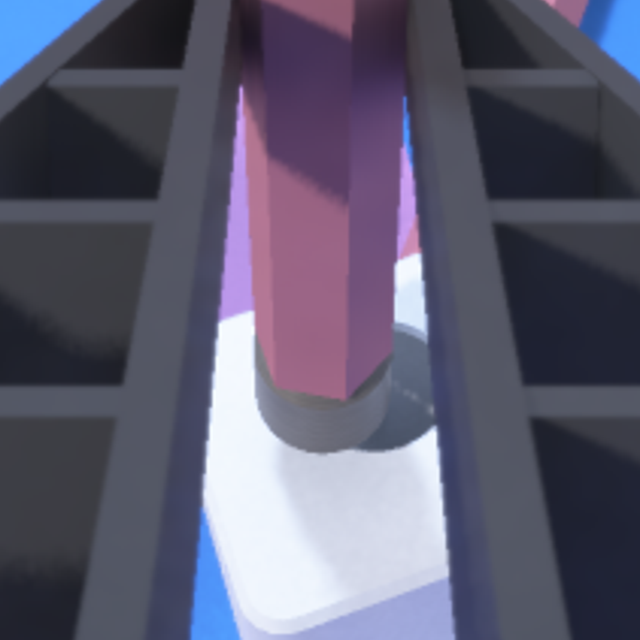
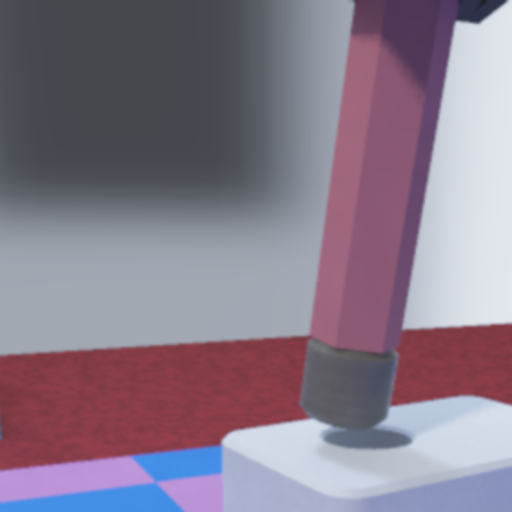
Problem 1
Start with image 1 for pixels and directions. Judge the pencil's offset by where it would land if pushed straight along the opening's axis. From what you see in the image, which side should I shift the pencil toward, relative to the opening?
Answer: The right
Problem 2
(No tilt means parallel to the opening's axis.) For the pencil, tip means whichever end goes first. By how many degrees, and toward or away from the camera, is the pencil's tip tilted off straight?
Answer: 6 degrees, away from the camera.
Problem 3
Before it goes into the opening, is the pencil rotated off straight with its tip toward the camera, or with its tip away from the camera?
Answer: It's rotated with its tip away from the camera.
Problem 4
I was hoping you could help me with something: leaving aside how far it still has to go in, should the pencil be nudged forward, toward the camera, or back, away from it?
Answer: back
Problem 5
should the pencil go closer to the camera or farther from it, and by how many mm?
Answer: farther from the camera, 2.1 mm
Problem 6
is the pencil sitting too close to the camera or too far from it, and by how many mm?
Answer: too close to the camera, 2.1 mm
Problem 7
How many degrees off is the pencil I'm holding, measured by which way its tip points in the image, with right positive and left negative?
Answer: -5°
